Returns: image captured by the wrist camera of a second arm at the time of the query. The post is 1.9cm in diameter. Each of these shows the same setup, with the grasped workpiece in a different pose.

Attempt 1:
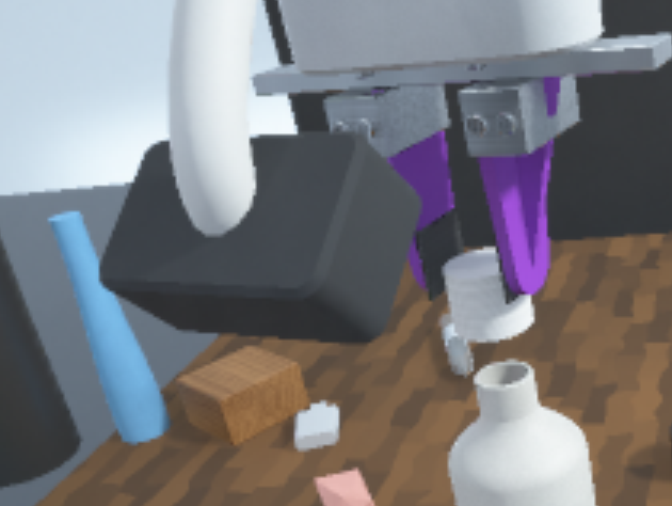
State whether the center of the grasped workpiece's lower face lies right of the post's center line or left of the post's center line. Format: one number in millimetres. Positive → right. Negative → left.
0.0

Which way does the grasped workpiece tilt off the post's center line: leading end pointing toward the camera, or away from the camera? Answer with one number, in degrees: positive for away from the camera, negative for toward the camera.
0

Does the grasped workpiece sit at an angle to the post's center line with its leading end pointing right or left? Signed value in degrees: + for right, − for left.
0

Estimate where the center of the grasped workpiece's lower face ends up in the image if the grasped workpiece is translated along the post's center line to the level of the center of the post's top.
[503, 374]

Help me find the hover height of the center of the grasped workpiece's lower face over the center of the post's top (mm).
17.2 mm

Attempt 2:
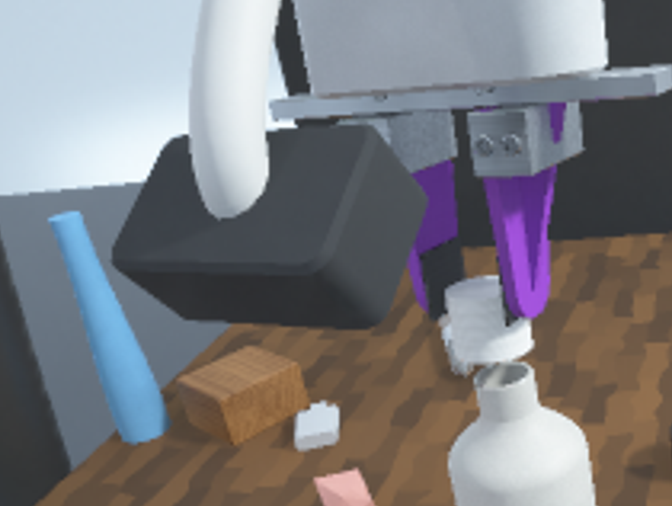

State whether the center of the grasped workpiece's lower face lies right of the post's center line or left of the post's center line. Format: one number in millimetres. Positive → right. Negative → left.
-1.6

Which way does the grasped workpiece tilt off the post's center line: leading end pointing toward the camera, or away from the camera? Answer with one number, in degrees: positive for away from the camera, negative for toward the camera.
-5

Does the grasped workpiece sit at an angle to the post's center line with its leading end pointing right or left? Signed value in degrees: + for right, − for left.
-2

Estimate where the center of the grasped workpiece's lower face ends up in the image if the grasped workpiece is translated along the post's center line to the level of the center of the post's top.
[498, 373]

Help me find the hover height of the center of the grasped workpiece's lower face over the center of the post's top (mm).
8.6 mm

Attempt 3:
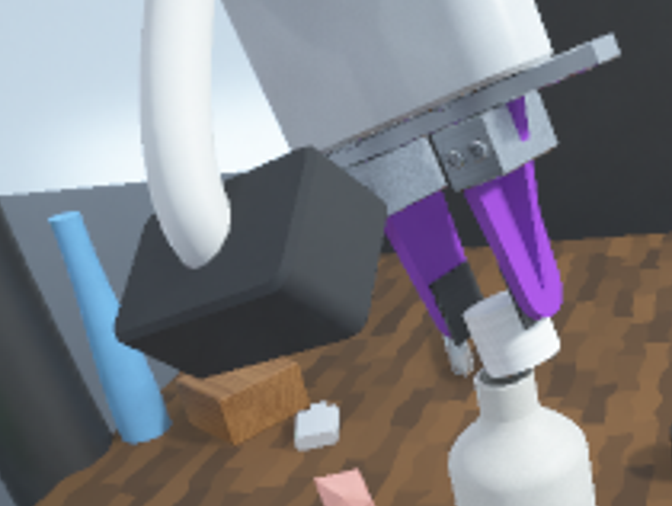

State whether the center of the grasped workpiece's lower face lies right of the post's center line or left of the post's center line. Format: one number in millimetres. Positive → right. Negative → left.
7.4

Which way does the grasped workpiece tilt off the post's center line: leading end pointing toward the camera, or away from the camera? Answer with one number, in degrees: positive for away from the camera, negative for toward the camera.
-11

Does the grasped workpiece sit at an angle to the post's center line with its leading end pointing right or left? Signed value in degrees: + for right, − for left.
13

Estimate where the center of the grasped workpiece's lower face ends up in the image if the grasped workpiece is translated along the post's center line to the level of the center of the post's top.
[526, 369]

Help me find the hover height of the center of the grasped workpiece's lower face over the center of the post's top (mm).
3.5 mm
